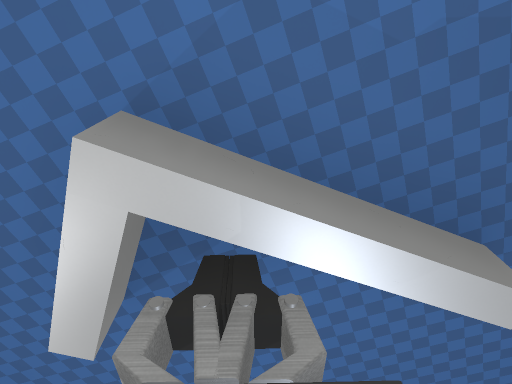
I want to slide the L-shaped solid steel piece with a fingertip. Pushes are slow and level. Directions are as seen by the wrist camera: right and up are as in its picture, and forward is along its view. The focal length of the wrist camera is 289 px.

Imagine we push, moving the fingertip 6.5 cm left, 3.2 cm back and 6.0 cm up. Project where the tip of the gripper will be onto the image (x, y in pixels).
(10, 105)

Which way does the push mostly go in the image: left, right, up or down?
left

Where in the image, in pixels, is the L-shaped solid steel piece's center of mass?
(252, 237)

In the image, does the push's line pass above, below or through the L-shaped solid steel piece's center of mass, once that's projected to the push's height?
Below it

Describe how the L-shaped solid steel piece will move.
It slides, and turns clockwise by about 25° (seen from above).

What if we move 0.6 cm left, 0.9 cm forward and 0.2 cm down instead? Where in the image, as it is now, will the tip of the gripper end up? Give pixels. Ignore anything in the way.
(219, 270)

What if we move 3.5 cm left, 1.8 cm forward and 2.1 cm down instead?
(160, 305)
